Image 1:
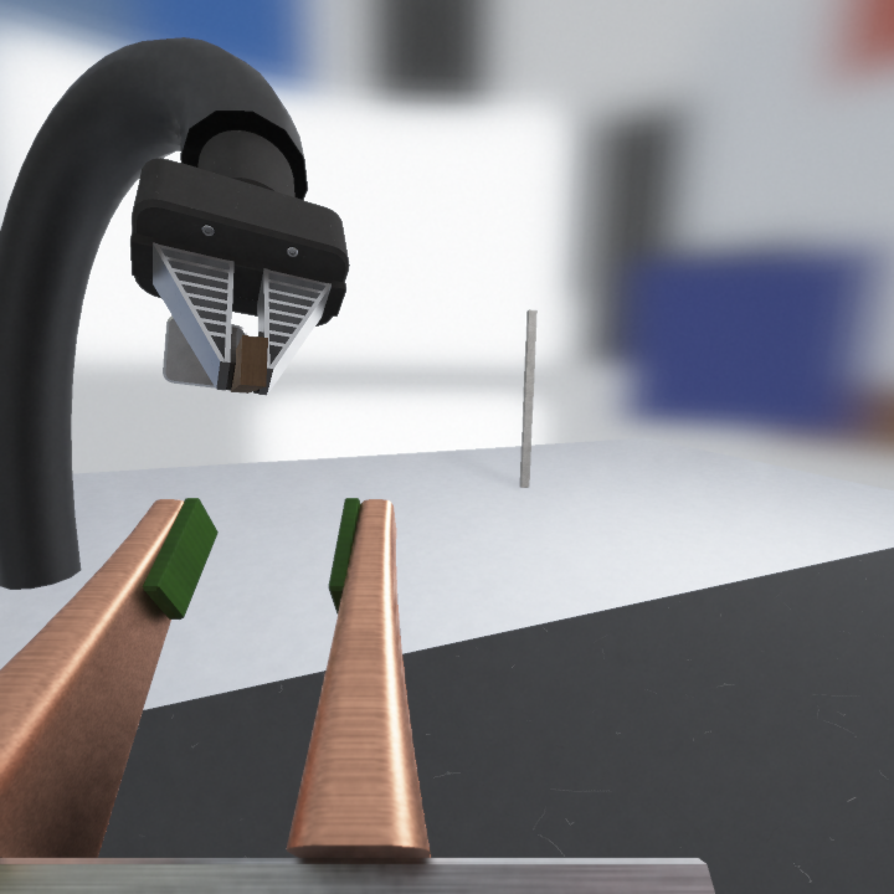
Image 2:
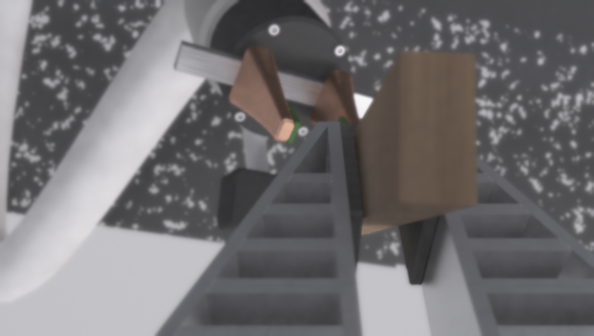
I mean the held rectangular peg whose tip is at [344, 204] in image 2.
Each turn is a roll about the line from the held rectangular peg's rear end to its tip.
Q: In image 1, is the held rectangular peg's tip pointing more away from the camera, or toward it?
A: toward

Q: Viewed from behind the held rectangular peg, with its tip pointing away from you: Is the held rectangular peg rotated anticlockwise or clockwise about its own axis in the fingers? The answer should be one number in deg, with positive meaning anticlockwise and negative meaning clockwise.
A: -2

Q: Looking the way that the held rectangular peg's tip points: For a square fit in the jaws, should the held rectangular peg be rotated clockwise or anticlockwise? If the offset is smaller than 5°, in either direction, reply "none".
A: none
